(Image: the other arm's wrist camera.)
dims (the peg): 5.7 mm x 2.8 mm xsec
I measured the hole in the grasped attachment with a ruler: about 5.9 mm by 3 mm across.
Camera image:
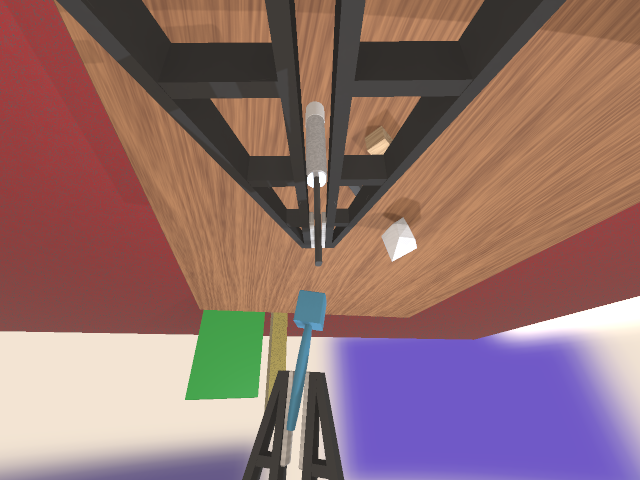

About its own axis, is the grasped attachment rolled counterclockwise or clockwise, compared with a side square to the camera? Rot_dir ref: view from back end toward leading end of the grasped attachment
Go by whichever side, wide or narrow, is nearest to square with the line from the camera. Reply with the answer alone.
Counterclockwise
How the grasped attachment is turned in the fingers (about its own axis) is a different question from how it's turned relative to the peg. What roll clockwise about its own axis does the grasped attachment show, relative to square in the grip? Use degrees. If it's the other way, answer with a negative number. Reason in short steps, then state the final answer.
Across its leading end, its midline runs from (301, 294) to (326, 298)
Square in the fingers, that would run from (302, 296) to (325, 297)
So it's rolled about 15° clockwise
Answer: +15
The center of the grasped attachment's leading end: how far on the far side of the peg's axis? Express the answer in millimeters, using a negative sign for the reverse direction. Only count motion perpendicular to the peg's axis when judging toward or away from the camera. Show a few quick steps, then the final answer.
Leading end at (313, 296), peg at (318, 263)
Gap along the axis ≈ 12.5 mm
Pushed straight on, it lands at (313, 268)
Its miss has a component of 4.5 px farther from the camera
Scale that way ≈ 0.86 px/mm
Offset = 4.5 / 0.86 = 5.2 mm
Answer: +5.2
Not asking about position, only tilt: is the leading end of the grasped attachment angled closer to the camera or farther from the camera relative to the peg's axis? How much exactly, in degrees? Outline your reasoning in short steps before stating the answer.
If it were straight, the grasped attachment would be seen about 75° from end-on
It's seen about 73° from end-on
Its back end leans 75 - 73 = 2° closer to the camera, so its leading end points farther from the camera
Answer: 2 degrees farther
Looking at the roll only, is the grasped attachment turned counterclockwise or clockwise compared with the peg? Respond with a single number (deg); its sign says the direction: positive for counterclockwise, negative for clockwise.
+9
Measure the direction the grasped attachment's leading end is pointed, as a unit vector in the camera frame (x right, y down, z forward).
[0.16, -0.85, 0.50]
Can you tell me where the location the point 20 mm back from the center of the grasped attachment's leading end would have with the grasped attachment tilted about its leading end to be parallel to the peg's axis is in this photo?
(314, 348)
